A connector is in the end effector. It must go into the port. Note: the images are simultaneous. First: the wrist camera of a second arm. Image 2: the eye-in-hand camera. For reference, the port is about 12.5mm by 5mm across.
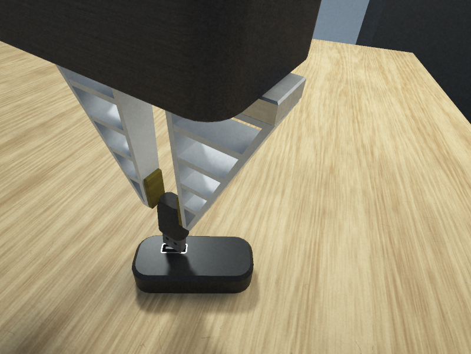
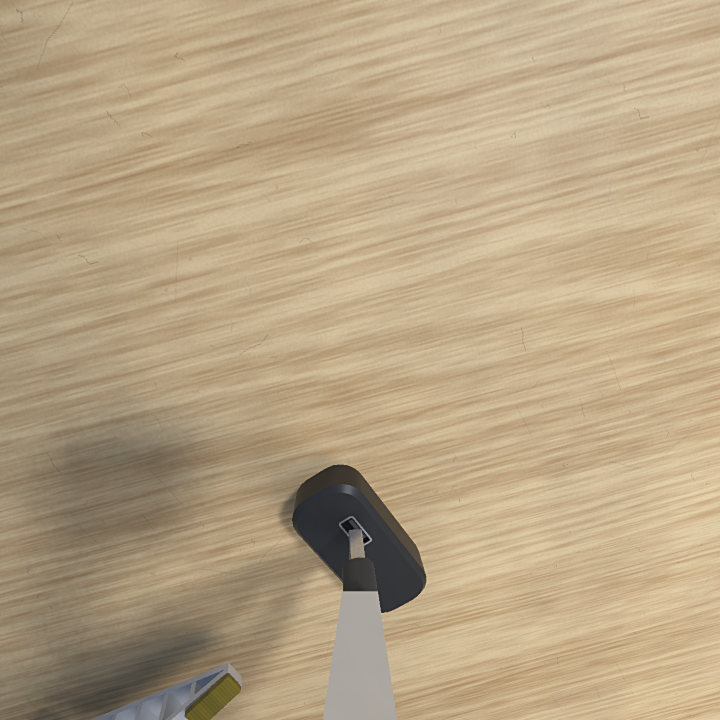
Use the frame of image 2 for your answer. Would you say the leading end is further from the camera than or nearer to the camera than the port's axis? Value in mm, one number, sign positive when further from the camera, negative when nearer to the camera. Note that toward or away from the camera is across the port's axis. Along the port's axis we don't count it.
+0.7

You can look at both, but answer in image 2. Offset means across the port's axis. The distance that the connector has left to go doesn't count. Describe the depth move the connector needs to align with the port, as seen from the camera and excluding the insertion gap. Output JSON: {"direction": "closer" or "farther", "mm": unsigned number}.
{"direction": "closer", "mm": 0.7}

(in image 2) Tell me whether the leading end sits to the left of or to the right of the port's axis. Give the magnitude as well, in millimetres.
left, 0.4 mm

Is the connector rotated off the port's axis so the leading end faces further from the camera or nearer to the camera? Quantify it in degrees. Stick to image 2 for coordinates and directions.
nearer, 3°

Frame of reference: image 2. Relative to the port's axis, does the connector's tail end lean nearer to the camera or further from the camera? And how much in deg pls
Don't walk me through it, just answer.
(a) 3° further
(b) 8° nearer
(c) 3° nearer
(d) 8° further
a

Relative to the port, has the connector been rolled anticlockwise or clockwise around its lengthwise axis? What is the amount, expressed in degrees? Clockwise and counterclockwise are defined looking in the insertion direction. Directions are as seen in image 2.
clockwise, 33°

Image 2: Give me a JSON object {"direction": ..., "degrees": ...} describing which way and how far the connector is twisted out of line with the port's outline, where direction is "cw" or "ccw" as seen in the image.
{"direction": "cw", "degrees": 33}

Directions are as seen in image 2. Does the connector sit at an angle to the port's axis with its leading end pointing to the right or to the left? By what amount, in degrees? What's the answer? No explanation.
left, 1°

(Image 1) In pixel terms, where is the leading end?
[174, 245]

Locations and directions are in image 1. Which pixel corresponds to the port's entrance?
[174, 248]

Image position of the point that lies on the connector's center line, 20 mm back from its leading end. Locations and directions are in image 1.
[173, 219]

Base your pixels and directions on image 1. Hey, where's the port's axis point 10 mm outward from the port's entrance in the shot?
[172, 236]

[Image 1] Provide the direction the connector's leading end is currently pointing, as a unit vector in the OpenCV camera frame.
[-0.12, 0.77, 0.63]

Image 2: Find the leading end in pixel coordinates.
[355, 542]

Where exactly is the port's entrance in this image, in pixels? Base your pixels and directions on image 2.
[355, 532]

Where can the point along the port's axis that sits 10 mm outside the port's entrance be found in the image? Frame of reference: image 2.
[357, 556]

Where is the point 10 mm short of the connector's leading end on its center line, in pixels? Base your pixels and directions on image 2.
[357, 569]

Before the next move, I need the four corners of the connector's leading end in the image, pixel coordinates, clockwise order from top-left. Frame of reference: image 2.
[348, 529], [361, 528], [361, 555], [348, 556]

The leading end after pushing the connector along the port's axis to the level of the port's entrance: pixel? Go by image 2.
[354, 533]

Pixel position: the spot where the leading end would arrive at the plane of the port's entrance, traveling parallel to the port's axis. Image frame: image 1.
[174, 249]
